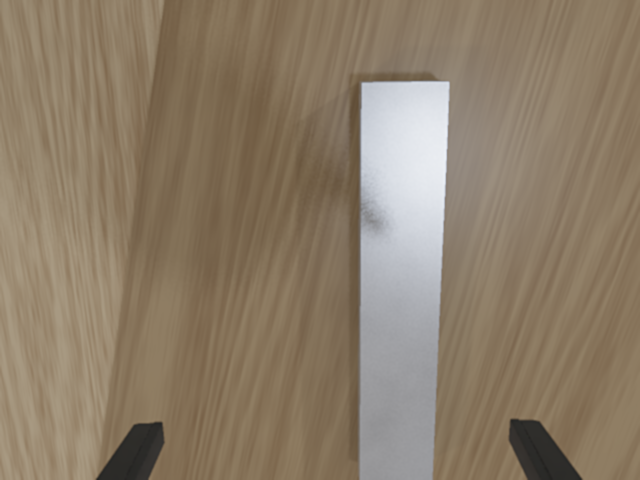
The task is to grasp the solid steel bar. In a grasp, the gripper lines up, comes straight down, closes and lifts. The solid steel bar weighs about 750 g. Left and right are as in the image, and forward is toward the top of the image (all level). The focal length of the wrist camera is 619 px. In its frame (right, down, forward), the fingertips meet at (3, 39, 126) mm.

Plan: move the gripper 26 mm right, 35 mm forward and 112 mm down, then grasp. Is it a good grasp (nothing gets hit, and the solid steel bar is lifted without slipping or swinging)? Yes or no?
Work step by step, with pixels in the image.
Open fingertips: (309, 171) and (503, 168)
Their height above the table: 16 mm
Way in: clear.
The fingers overlap it by 4 mm from their tips.
Width at the pads: 29 mm
Once gripped, the pads press on it head-on.
Weight: about 750 g
Center of mass: (397, 296), 51 mm horizontally from the middle of where it's gripped
That's more twist than the pads can resist.
Answer: No
